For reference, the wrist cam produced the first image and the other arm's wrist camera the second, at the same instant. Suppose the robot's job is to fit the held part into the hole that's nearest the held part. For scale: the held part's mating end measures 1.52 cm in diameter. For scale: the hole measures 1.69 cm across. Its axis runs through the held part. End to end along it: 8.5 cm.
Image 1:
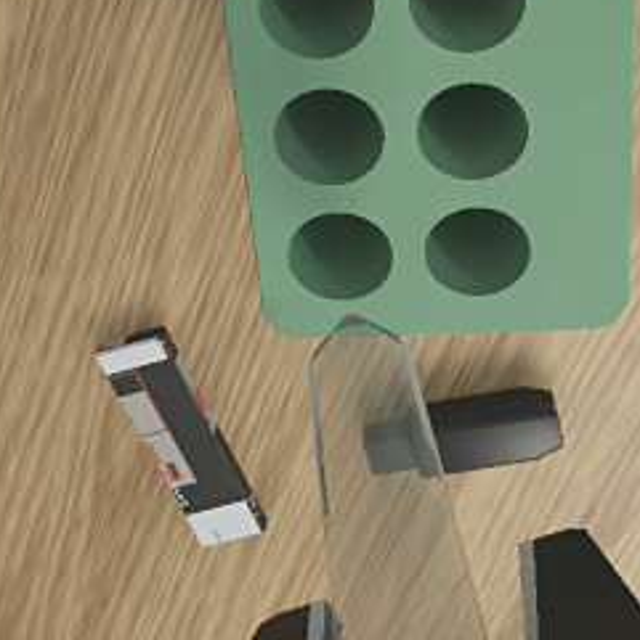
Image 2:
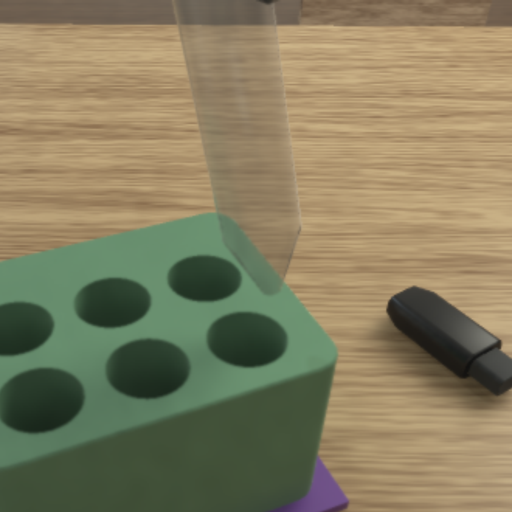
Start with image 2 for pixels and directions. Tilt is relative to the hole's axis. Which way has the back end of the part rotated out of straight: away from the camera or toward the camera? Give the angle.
Away from the camera, 4°
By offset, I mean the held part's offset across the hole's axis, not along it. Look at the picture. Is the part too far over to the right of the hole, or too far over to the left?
right
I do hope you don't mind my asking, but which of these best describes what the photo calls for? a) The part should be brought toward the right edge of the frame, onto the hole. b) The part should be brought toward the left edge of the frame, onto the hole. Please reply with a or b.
b
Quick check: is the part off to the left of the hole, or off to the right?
It's off to the right.
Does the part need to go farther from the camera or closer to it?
Closer to the camera, by 4.6 mm.
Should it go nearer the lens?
Yes
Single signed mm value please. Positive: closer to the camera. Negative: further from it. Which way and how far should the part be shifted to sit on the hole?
4.6
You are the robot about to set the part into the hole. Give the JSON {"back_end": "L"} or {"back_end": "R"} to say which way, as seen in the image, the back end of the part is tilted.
{"back_end": "L"}
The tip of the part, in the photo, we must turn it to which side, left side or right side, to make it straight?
left
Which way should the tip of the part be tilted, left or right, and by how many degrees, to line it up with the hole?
Left, 13 degrees
